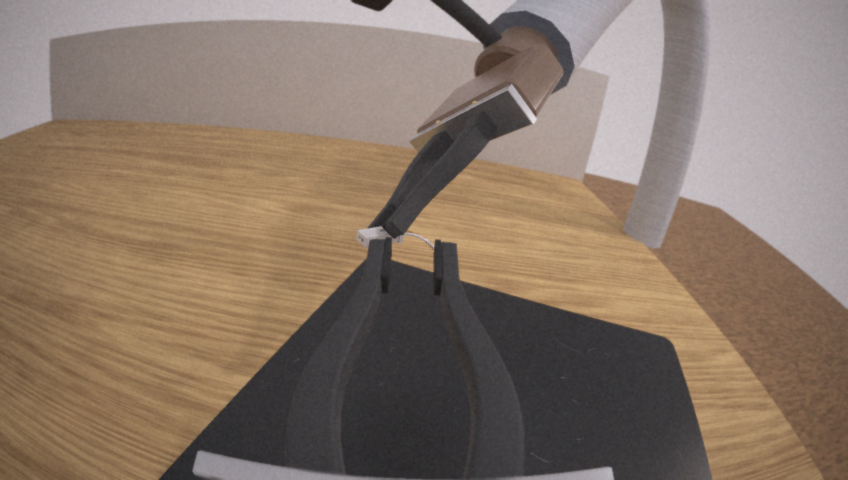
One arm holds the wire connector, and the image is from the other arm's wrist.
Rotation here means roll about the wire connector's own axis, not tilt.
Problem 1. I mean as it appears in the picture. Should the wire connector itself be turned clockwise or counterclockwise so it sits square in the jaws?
Counterclockwise
